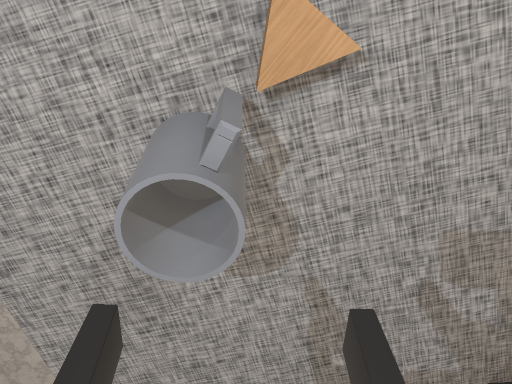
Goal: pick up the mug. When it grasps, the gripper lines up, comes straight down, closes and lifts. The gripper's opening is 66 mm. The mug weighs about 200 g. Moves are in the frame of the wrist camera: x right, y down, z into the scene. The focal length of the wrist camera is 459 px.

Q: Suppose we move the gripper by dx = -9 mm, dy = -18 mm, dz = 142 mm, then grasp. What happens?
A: It's held firmly, and lifts cleanly.

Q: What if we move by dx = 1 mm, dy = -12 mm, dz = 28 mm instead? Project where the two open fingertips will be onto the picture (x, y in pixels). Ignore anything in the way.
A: (147, 268) and (333, 272)

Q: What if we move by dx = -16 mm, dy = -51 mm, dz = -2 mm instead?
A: (64, 150) and (293, 157)

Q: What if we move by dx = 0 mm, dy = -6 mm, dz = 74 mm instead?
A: (168, 264) and (313, 268)

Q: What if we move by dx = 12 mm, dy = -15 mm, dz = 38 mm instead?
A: (181, 256) and (356, 260)

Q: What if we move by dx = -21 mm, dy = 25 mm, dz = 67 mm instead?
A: (118, 339) and (268, 341)

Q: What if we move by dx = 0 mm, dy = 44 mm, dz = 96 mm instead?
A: (177, 358) and (308, 360)
